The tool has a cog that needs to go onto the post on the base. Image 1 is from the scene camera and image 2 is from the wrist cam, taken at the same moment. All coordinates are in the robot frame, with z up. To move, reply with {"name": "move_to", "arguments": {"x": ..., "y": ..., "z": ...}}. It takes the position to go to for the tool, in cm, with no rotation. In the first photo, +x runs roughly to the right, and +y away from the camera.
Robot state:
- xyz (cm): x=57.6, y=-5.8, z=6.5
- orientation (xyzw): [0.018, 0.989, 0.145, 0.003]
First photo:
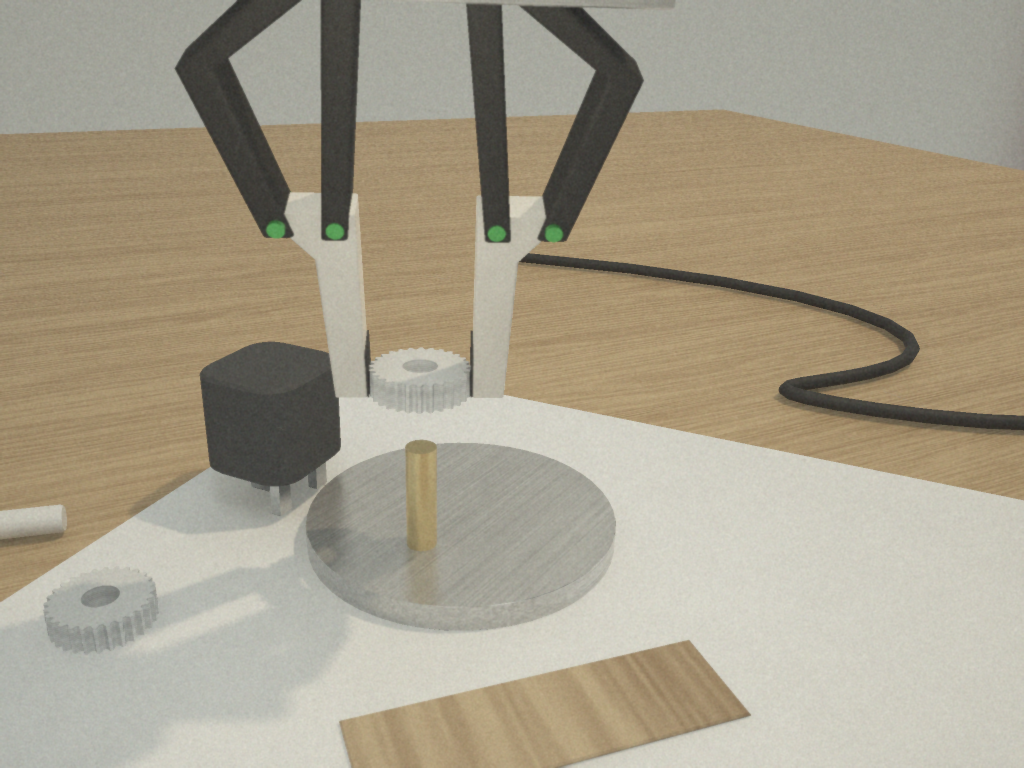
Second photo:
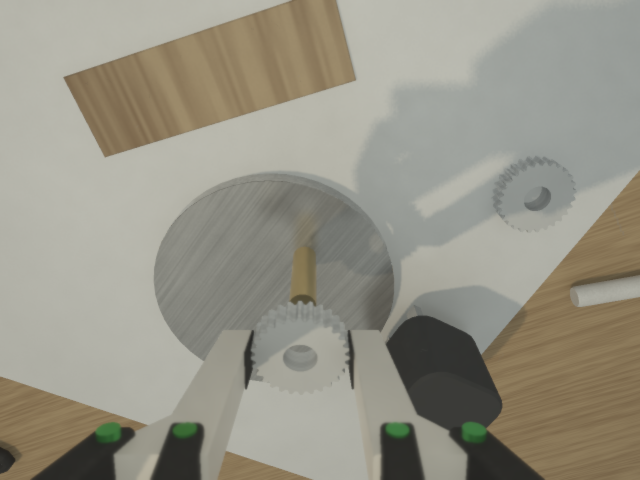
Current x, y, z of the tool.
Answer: x=57.6, y=-5.8, z=6.5
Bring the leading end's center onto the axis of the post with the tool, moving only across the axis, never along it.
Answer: {"name": "move_to", "arguments": {"x": 57.6, "y": -5.8, "z": 6.5}}
